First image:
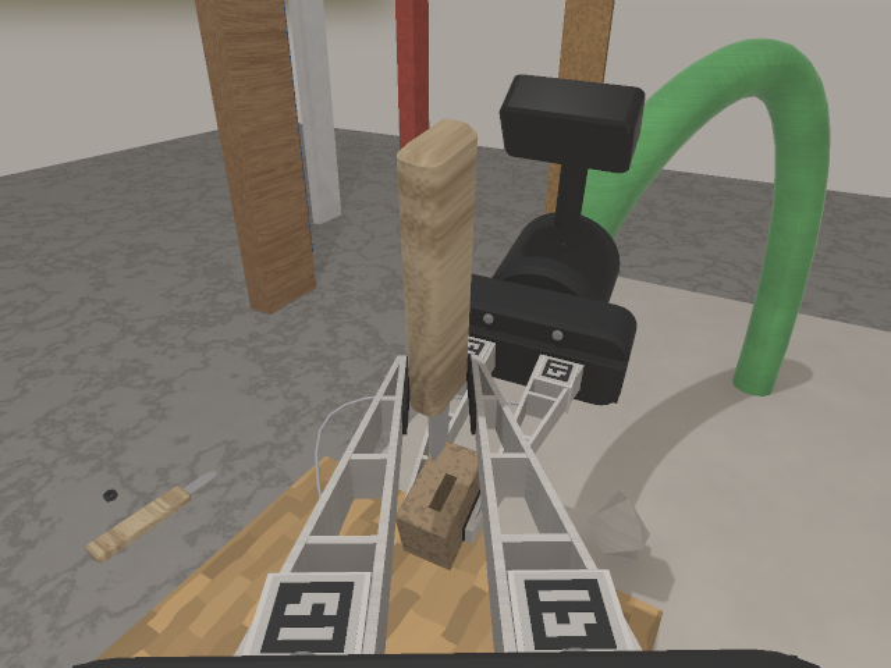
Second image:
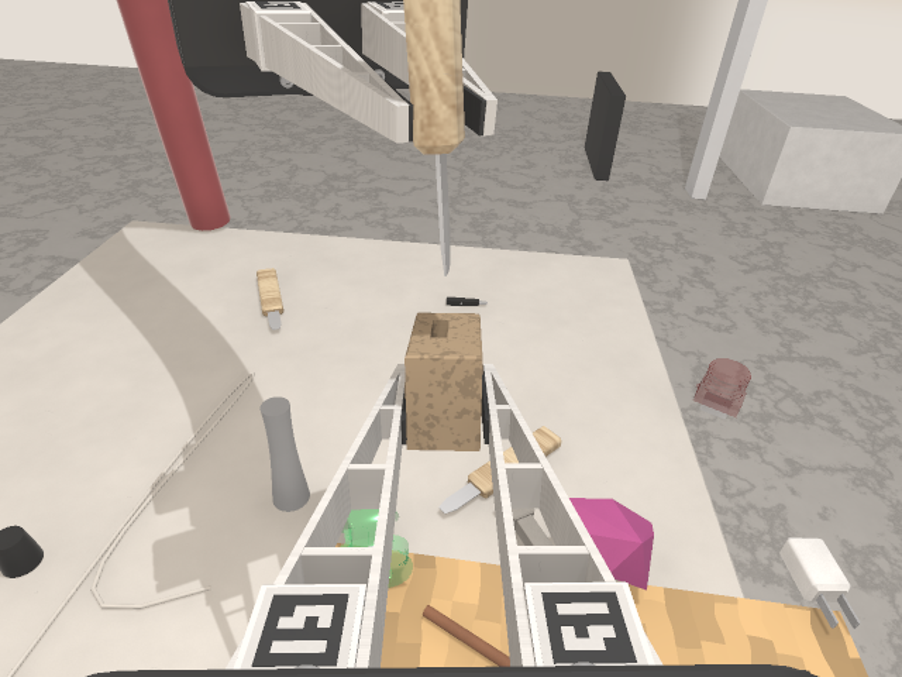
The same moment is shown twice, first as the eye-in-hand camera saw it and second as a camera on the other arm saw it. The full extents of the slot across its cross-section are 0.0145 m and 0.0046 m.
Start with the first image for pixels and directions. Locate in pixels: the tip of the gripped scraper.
(439, 453)
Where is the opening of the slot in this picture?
(443, 492)
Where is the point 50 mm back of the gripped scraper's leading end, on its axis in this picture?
(438, 347)
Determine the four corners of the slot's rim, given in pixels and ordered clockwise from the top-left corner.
(445, 473), (457, 477), (440, 512), (428, 507)
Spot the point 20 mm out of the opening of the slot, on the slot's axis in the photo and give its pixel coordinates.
(438, 460)
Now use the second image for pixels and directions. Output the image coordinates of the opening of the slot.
(439, 328)
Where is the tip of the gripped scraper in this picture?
(447, 272)
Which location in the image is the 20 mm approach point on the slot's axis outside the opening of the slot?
(439, 257)
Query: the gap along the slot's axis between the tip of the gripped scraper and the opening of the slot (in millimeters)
16.9 mm
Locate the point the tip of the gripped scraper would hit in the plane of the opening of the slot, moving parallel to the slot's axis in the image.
(446, 334)
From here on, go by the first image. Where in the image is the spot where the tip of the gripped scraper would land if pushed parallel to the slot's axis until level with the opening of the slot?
(442, 480)
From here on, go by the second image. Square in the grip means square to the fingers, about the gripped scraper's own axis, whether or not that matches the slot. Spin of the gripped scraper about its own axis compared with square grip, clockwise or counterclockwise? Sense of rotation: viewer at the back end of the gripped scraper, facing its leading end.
Clockwise
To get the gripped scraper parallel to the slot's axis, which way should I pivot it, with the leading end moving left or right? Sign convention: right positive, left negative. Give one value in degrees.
-3
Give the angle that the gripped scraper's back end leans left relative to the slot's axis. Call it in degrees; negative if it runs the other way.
+3
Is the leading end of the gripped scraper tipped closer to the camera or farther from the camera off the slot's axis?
Farther
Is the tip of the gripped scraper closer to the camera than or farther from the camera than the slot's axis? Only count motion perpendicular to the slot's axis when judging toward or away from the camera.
Closer
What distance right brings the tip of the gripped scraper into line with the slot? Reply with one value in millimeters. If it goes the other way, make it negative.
-1.9
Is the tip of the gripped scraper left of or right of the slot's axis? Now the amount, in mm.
Right, 1.9 mm
